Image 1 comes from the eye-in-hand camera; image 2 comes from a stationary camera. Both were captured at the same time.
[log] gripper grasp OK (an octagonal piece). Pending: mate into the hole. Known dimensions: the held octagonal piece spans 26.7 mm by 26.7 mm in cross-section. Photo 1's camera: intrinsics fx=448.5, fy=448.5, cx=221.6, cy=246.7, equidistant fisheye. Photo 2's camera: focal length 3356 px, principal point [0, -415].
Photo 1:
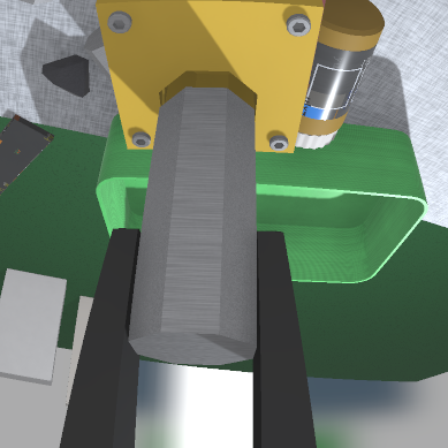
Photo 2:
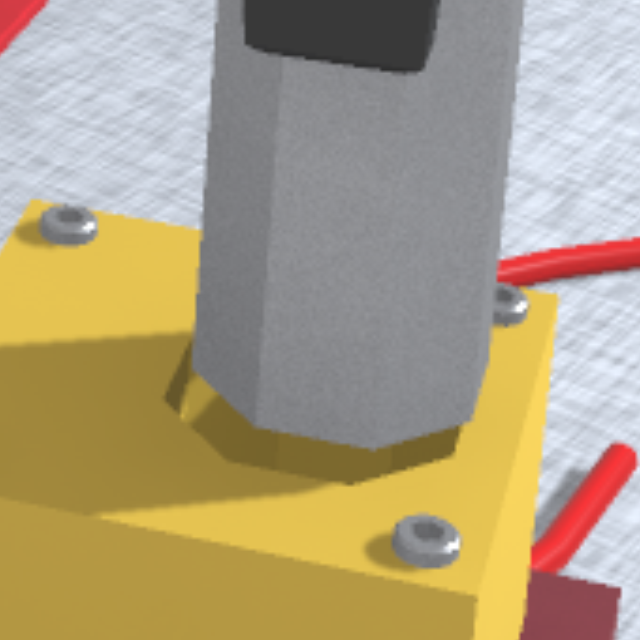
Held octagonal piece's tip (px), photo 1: [207, 121]
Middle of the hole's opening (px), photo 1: [208, 107]
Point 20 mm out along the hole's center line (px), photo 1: [204, 160]
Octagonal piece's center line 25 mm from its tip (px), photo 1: [202, 191]
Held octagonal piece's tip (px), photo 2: [340, 365]
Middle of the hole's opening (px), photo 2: [318, 396]
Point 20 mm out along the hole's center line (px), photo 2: [333, 210]
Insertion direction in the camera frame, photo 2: [-0.04, 0.95, 0.31]
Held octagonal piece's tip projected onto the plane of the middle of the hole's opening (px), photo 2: [337, 401]
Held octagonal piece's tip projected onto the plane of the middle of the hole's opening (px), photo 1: [207, 111]
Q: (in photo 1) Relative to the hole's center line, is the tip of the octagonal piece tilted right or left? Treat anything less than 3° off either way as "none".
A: none
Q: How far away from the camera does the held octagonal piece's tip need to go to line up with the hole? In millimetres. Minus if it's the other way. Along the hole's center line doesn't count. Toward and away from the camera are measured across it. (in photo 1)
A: -1.9
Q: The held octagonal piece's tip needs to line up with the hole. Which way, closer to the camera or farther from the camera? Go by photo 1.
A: Closer
